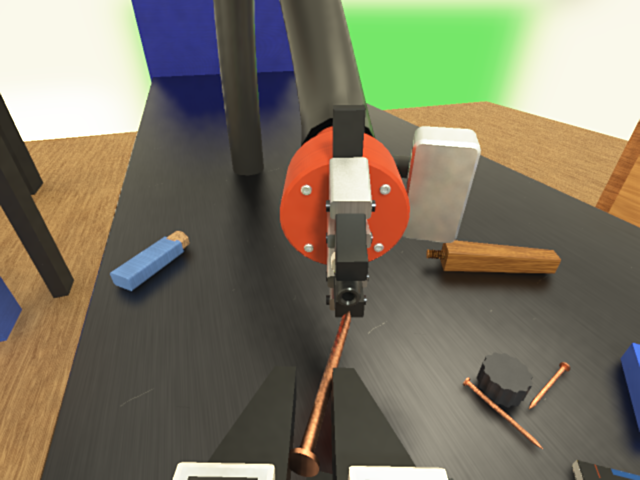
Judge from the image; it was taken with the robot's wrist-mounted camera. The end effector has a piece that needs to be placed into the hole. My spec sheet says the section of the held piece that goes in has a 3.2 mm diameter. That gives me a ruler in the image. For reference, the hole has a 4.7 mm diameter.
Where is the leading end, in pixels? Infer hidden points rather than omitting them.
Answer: [348, 311]
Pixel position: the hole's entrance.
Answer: [348, 298]
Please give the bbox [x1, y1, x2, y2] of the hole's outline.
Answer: [342, 293, 354, 302]
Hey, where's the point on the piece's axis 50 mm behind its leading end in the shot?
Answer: [308, 442]
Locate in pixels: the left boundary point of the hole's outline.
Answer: [342, 298]
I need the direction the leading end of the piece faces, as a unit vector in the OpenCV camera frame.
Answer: [0.25, -0.38, 0.89]
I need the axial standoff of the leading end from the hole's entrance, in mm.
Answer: 6.9 mm
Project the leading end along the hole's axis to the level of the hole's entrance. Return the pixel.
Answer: [347, 297]
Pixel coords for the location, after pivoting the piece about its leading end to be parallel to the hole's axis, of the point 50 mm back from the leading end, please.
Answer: [362, 471]
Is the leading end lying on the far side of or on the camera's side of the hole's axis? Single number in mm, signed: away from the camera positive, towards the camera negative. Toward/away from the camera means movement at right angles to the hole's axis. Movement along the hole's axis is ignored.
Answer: -0.3
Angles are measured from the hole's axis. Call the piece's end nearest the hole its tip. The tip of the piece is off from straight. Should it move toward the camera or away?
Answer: toward
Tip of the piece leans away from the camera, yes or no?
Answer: Yes
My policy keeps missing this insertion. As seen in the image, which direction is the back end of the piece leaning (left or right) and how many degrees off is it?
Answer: Left, 13 degrees
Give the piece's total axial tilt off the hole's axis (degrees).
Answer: 17°
